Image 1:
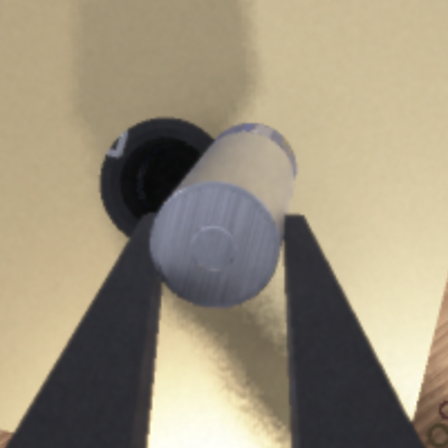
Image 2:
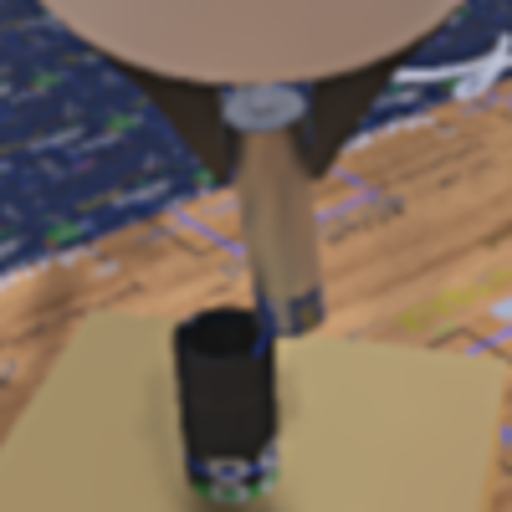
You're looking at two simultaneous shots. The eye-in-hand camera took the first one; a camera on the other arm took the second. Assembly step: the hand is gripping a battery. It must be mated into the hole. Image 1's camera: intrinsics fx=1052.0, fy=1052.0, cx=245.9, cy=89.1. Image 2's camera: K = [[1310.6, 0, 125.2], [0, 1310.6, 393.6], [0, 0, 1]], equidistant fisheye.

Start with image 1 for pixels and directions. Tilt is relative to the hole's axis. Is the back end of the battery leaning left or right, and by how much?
Left, 4°
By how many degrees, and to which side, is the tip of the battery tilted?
4° to the right
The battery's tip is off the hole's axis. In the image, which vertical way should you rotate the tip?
Down
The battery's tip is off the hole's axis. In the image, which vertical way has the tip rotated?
Up
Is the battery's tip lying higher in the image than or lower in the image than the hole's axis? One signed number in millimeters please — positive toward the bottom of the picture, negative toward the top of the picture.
-3.0
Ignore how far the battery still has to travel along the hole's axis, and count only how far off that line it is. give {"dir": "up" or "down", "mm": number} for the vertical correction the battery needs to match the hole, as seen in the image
{"dir": "down", "mm": 3.0}
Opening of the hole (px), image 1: (164, 182)
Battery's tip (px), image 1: (251, 167)
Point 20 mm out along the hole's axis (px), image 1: (154, 182)
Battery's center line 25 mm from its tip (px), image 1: (240, 191)
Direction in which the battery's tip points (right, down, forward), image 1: [0.08, -0.10, 0.99]
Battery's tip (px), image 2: (291, 313)
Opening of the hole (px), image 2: (223, 332)
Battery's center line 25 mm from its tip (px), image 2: (281, 240)
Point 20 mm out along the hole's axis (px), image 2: (218, 266)
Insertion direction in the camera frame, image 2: [0.10, 0.80, 0.60]
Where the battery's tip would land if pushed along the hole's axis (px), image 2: (291, 324)
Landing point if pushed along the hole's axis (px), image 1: (251, 167)
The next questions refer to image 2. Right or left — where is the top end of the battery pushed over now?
It is pushed over to the left.
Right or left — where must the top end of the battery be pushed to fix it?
It must be pushed to the right.
